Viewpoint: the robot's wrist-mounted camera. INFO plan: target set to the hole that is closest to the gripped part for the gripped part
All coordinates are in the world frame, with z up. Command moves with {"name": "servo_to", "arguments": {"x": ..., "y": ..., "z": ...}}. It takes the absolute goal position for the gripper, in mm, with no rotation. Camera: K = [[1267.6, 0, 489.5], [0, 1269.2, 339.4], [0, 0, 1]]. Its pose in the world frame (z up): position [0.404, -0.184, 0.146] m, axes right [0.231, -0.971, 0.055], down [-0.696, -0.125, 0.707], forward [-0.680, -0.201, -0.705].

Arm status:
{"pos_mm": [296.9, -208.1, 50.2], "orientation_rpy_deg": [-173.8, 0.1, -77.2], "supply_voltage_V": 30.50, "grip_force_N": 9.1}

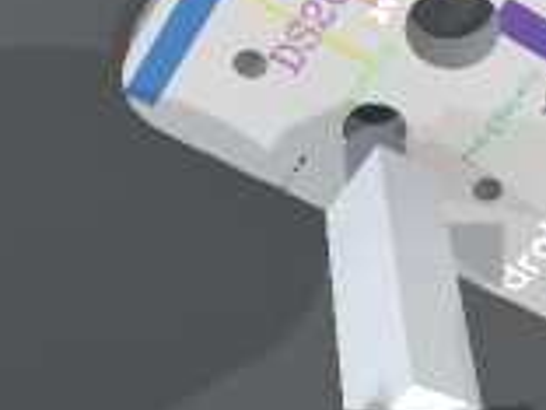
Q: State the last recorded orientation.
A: [-173.8, 0.1, -77.2]
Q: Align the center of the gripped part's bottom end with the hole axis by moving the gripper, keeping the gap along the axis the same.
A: {"name": "servo_to", "arguments": {"x": 298.7, "y": -207.8, "z": 50.2}}
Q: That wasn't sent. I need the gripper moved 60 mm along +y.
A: {"name": "servo_to", "arguments": {"x": 296.9, "y": -148.1, "z": 50.2}}
